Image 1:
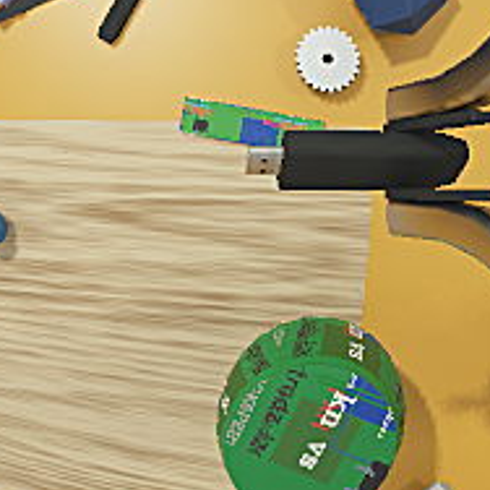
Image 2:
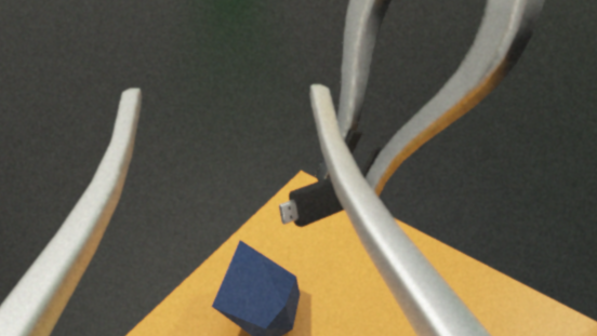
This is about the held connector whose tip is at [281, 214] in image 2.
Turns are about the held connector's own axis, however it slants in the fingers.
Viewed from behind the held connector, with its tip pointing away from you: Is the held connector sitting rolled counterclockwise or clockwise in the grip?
clockwise
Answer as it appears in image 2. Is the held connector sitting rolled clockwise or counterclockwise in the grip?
counterclockwise
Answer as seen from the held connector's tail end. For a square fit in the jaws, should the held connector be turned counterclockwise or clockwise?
counterclockwise
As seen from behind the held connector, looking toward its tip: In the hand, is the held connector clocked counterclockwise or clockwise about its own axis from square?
clockwise
